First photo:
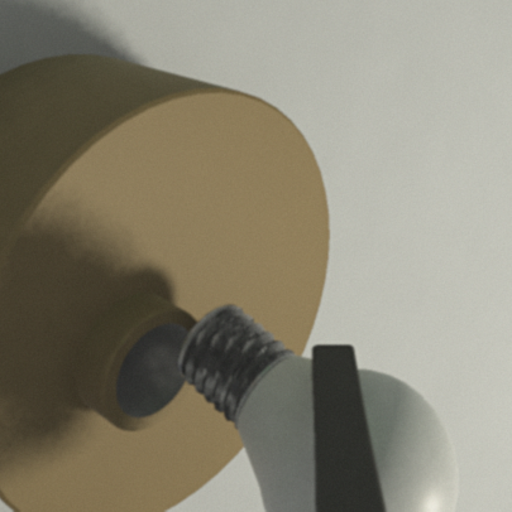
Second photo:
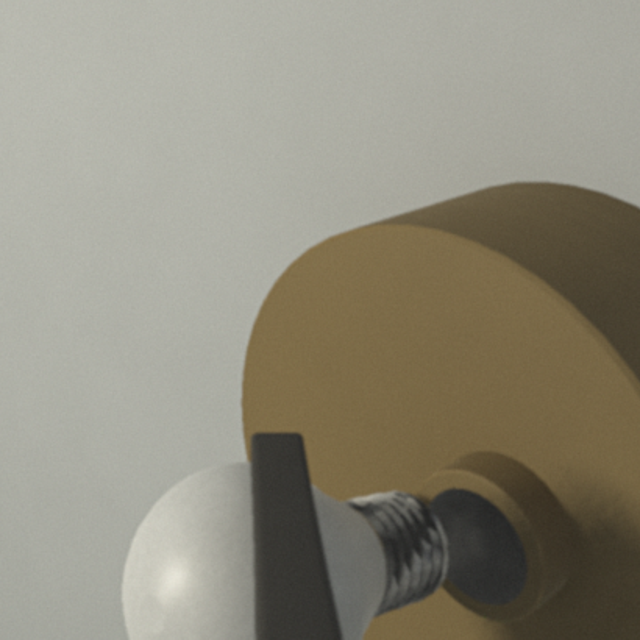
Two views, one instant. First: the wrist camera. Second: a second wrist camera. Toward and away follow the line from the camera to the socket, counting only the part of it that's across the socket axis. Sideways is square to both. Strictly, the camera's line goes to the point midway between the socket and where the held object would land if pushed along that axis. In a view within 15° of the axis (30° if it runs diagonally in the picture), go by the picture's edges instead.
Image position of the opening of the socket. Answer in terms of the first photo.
(156, 370)

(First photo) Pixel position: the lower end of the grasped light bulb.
(208, 339)

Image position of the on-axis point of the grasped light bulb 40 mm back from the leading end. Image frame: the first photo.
(372, 484)

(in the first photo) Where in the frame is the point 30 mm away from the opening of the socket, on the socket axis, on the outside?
(275, 446)

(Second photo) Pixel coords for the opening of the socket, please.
(474, 546)

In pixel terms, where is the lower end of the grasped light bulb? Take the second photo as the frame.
(407, 544)

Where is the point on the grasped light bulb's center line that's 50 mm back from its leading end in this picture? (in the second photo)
(171, 609)

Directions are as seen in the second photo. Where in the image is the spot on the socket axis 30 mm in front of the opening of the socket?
(345, 638)

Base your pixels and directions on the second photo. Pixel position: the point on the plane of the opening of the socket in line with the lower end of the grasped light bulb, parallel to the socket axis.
(419, 536)

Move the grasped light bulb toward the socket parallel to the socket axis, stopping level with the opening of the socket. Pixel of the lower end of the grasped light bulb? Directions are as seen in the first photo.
(196, 332)

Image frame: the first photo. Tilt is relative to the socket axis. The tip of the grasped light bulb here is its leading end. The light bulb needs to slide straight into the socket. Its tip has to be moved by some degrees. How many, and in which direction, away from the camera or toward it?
11.5 degrees, away from the camera.

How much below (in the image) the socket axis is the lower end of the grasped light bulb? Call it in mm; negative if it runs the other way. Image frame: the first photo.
-9.6

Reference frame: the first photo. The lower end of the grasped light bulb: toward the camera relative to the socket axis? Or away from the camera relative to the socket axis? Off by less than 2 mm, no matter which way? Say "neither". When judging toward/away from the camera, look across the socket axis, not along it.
Away

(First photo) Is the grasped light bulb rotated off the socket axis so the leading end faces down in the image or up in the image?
Up

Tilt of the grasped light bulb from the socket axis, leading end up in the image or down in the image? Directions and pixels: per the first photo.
Up

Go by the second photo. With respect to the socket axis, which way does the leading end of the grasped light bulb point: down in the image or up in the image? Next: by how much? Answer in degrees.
Down, 9.8°

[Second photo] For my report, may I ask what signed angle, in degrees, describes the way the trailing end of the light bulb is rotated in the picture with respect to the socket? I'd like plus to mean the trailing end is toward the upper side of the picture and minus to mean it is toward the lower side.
+9.8°

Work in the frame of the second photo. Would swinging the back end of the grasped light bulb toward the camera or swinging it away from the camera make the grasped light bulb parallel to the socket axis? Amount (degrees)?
Away, 11.6°

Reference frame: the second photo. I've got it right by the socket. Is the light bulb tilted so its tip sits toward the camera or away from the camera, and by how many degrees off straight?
Tip away from the camera, 11.6°
